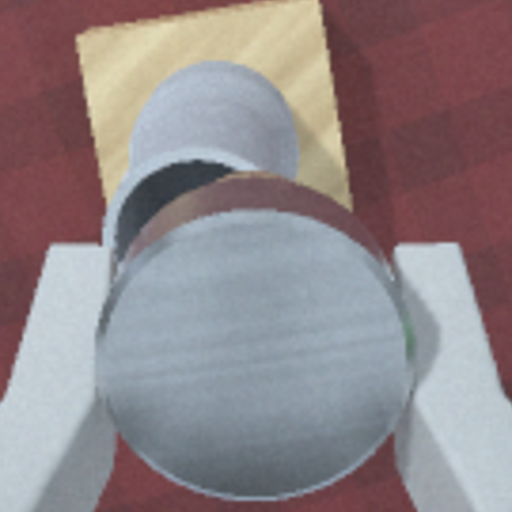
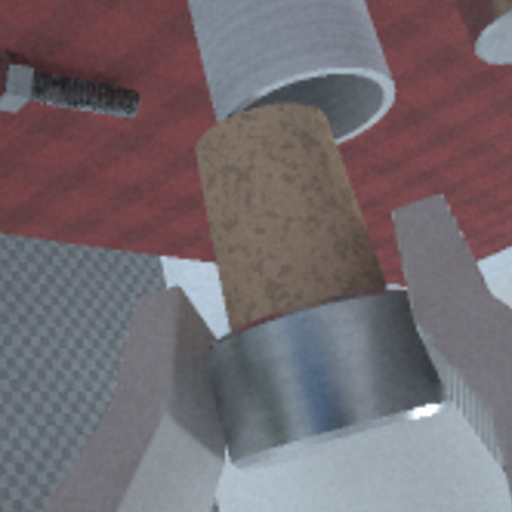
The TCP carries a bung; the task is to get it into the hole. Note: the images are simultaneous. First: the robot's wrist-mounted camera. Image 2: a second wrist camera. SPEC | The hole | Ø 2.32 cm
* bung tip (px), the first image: [254, 240]
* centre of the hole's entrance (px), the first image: [198, 241]
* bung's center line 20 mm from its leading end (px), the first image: [254, 285]
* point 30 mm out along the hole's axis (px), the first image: [184, 317]
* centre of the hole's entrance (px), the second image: [308, 116]
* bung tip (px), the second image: [261, 136]
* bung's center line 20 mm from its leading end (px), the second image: [296, 263]
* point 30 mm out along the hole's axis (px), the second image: [366, 310]
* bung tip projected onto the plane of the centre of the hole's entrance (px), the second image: [261, 134]
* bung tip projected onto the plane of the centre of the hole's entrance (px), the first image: [254, 240]
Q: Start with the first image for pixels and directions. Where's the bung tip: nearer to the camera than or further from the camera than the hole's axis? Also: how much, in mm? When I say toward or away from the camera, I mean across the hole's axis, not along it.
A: 0.9 mm nearer
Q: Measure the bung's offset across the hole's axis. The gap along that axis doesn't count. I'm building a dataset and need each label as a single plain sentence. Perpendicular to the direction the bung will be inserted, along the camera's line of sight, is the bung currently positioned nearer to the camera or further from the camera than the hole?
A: It is positioned nearer to the camera.
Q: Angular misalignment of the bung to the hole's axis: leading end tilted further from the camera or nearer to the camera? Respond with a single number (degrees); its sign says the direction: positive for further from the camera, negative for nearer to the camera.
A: 1
